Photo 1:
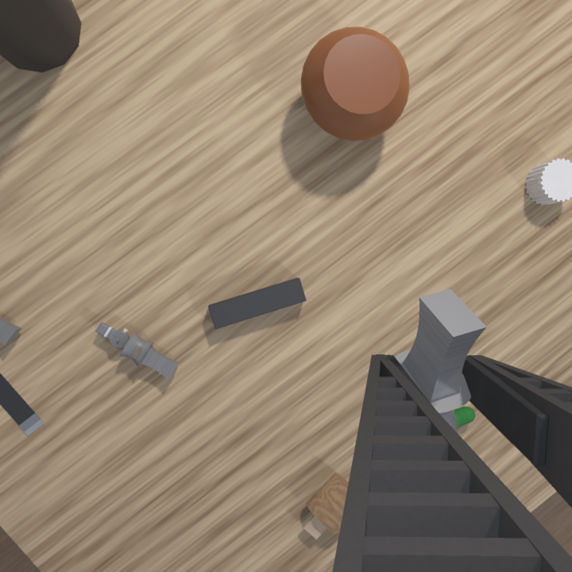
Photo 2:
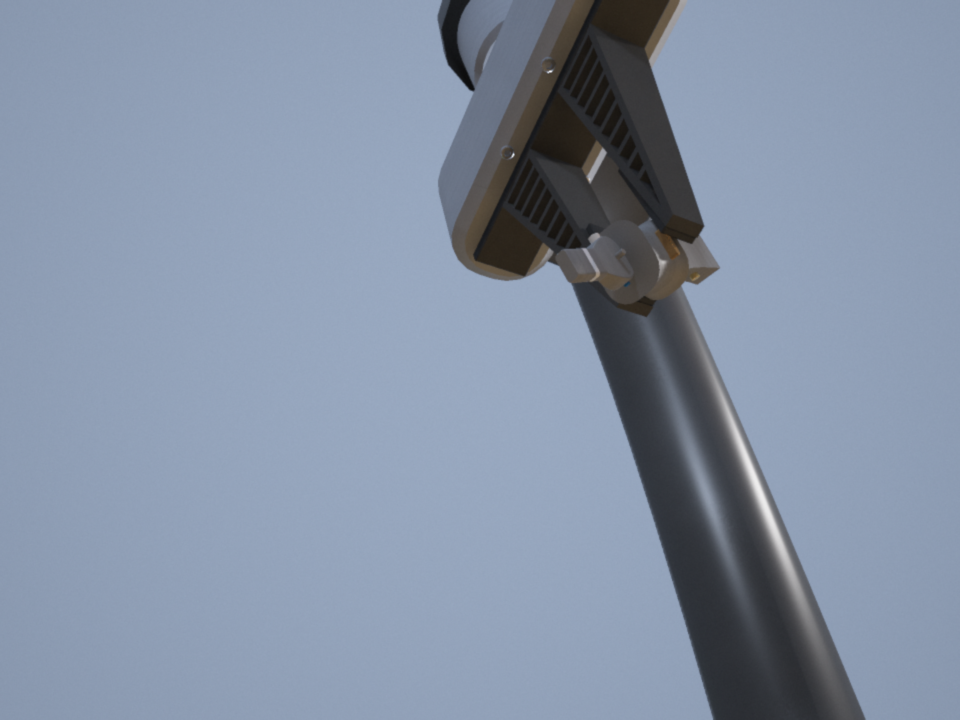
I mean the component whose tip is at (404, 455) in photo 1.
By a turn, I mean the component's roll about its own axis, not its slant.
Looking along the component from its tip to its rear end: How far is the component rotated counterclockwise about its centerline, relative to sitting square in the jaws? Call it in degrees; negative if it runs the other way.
-21

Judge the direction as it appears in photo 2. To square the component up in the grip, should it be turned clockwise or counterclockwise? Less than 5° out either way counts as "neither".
Counterclockwise
